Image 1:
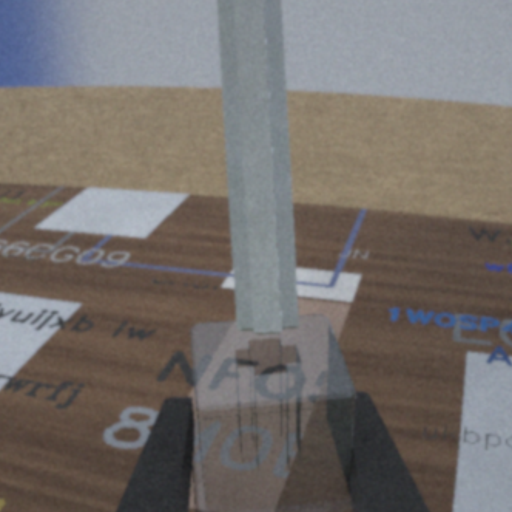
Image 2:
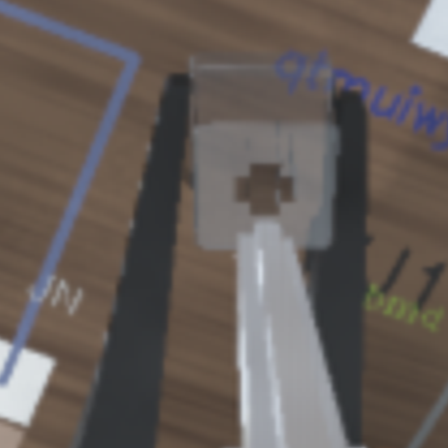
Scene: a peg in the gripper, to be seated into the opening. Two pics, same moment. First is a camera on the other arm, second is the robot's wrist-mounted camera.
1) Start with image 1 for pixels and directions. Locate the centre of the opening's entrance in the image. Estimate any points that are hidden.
(267, 355)
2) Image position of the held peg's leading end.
(268, 327)
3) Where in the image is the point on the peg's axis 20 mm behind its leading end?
(258, 154)
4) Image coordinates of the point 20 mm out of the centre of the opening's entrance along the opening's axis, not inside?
(264, 210)
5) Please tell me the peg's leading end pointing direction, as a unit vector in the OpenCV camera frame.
[0.06, 0.98, 0.20]
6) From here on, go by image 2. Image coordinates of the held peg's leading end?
(263, 247)
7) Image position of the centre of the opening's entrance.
(265, 189)
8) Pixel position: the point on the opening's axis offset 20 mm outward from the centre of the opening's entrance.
(271, 266)
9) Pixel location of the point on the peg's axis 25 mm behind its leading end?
(271, 297)
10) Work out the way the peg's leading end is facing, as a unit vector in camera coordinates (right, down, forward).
[0.01, -0.04, 1.00]
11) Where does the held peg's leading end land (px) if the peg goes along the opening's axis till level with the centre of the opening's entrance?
(262, 220)
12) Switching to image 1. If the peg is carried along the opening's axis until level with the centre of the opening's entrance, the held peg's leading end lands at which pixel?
(269, 378)
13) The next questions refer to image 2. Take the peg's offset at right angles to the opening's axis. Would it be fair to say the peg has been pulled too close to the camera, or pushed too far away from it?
pushed
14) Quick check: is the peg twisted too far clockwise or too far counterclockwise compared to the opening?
clockwise
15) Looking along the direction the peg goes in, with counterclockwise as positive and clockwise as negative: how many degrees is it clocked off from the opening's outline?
-8°
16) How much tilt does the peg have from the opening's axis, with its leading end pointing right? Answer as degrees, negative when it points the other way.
-1
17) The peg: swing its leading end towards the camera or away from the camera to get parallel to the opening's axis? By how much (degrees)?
18° towards
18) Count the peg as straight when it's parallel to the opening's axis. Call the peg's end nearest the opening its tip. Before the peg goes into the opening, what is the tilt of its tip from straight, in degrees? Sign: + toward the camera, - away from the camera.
-18°
